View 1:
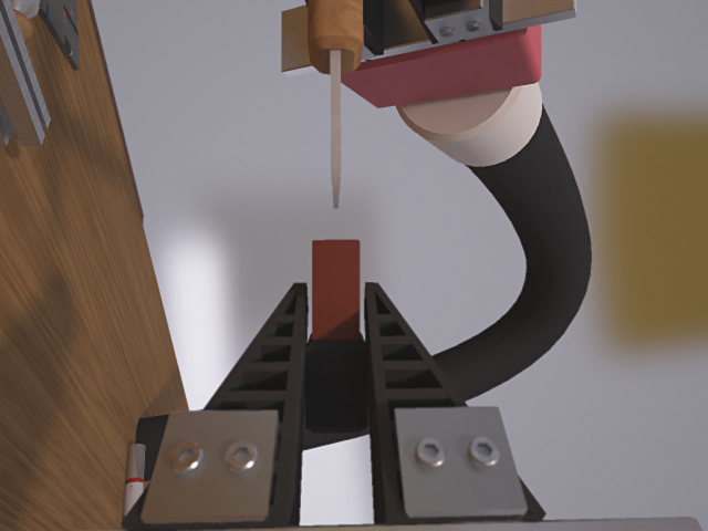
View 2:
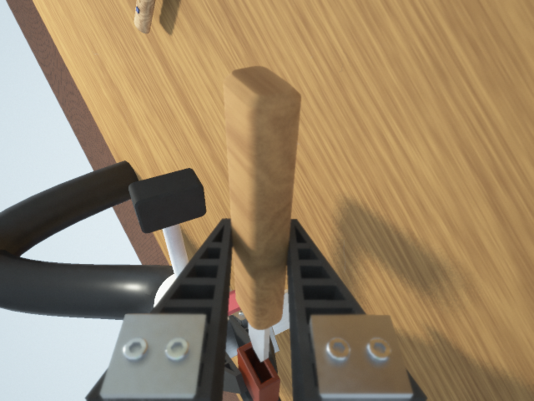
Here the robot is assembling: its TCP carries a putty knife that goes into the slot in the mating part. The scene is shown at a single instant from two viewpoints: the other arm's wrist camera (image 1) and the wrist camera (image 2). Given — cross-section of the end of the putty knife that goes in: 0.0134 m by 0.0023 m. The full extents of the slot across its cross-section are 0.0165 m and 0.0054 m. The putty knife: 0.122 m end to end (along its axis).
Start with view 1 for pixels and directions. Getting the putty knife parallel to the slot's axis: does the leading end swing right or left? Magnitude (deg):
0°
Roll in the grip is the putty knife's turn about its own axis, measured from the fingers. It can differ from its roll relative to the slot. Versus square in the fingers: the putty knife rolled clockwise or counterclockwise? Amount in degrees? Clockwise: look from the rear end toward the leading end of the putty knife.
counterclockwise, 29°
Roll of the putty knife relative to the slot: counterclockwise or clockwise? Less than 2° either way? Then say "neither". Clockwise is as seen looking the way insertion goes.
neither
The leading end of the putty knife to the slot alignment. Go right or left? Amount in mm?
left, 0.1 mm
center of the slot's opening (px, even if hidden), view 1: (335, 241)
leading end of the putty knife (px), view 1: (336, 206)
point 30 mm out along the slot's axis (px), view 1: (335, 117)
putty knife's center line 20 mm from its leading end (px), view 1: (335, 124)
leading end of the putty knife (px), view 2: (258, 354)
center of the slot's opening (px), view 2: (258, 363)
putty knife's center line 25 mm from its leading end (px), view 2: (258, 323)
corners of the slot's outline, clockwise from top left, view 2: (244, 350), (254, 345), (272, 376), (261, 382)
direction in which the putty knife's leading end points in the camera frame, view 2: [-0.02, 0.76, 0.65]
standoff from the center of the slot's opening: 8.5 mm
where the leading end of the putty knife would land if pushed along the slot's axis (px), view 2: (258, 363)
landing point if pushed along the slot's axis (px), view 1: (336, 241)
